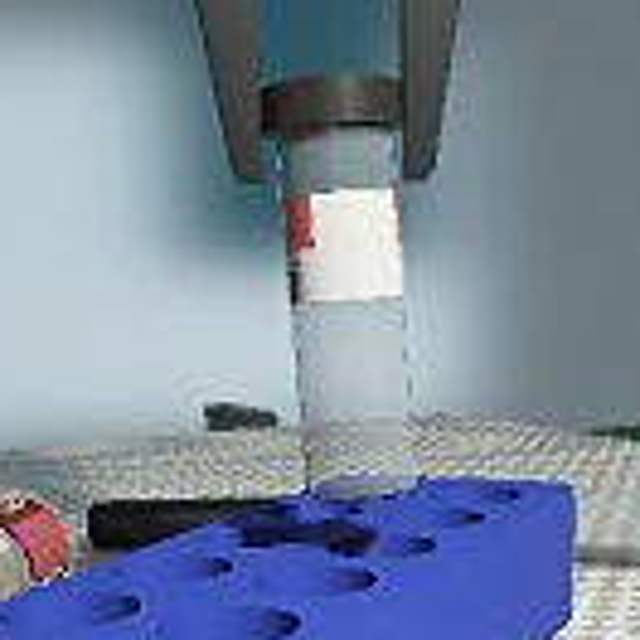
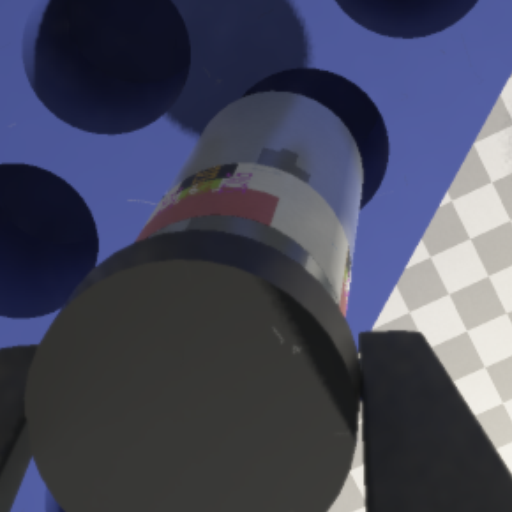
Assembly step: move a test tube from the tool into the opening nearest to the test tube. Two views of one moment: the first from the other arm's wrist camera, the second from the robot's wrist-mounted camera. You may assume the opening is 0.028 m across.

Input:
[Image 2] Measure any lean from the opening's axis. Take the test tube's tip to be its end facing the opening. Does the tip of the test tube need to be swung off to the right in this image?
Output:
No.
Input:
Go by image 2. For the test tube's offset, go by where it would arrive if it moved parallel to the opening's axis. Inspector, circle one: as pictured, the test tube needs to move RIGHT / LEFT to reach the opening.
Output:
Right
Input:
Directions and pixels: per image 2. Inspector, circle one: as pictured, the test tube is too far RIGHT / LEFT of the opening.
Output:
Left
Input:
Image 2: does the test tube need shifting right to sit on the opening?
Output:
yes
